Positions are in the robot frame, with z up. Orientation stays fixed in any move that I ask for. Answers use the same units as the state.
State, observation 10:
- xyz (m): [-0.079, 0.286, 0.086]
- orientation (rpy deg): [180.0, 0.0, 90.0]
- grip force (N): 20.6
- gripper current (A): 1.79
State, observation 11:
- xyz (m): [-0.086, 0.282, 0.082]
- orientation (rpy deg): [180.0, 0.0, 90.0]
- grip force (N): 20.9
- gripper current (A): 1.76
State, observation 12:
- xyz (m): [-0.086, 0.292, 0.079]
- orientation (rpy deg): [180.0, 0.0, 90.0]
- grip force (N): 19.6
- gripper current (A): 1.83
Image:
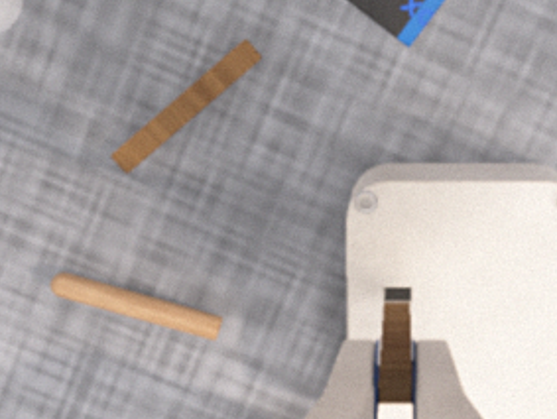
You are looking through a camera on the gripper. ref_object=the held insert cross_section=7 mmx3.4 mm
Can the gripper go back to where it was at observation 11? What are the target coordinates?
[-0.086, 0.282, 0.082]
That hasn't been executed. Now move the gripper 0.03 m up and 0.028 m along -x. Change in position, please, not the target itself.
[-0.028, 0.000, 0.030]
